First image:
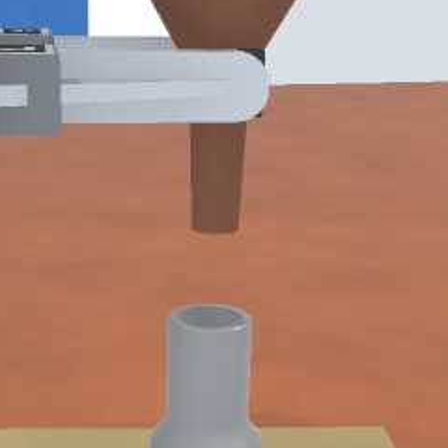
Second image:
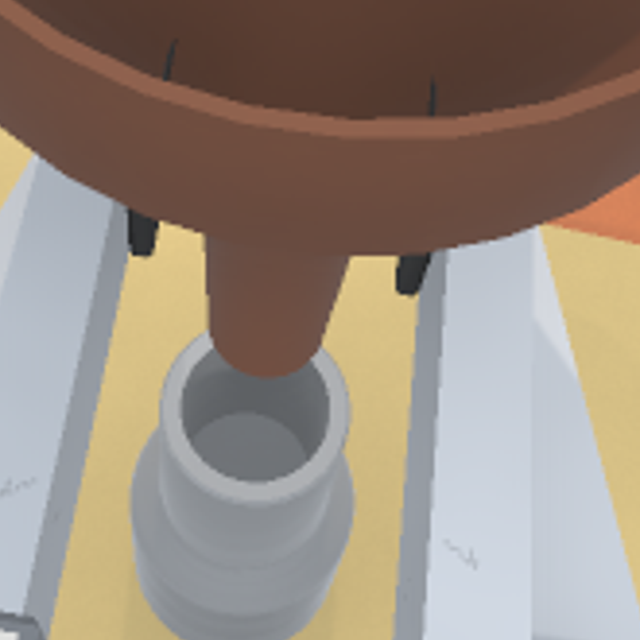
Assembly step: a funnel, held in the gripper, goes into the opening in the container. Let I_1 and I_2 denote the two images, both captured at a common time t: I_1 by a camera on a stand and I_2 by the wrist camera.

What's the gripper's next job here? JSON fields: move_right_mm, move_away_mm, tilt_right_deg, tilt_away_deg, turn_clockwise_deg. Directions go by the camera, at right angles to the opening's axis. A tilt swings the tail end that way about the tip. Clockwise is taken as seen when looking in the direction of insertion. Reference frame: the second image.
{"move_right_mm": 0.1, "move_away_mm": -0.6, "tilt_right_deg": 0, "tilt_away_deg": 0, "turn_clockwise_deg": 0}
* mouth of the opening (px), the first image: (209, 316)
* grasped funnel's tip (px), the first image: (215, 228)
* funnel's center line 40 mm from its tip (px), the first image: (220, 40)
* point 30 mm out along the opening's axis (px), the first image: (213, 186)
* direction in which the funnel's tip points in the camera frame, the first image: [-0.02, 0.92, 0.38]
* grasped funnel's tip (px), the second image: (266, 321)
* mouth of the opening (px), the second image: (255, 406)
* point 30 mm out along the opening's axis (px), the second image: (273, 283)
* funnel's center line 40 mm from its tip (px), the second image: (301, 78)
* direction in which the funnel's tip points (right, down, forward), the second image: [-0.06, 0.57, 0.82]
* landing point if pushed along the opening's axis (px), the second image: (255, 401)
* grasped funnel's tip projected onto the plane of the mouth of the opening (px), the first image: (212, 316)
